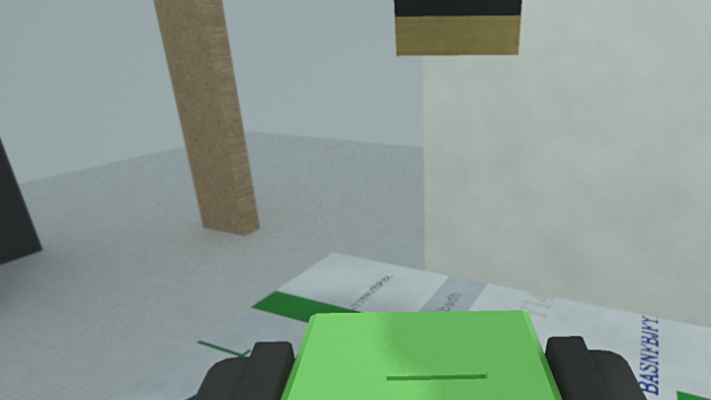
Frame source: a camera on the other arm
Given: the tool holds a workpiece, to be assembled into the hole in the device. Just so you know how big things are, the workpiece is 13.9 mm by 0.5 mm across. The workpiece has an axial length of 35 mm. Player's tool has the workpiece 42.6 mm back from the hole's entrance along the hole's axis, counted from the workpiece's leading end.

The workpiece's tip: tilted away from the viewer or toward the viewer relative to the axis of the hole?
Away

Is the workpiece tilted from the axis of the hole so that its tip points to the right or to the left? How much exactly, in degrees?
1 degree right

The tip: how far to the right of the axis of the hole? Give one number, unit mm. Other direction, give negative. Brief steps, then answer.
Tip at (457, 55), hole at (436, 376)
Gap along the axis ≈ 42.6 mm
Pushed straight in, it lands at (450, 355)
Its miss has a component of 14.0 px to the right
Scale that way ≈ 6.7 px/mm
Offset = 14.0 / 6.7 = 2.1 mm
Answer: 2.1

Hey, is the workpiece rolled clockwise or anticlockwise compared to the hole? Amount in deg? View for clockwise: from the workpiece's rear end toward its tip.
3 degrees clockwise

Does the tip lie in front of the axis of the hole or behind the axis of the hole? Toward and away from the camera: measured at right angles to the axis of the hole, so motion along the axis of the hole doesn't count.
Behind

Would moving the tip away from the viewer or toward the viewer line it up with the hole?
Toward

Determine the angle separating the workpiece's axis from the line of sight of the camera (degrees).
84

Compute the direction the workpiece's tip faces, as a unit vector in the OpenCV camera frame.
[0.01, 0.88, 0.48]
